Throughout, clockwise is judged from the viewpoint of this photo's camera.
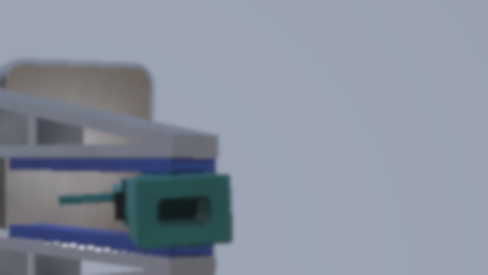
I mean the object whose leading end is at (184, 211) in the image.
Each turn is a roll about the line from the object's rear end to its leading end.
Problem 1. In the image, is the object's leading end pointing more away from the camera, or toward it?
Toward
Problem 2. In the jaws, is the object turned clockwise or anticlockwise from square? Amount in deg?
Anticlockwise, 4 degrees
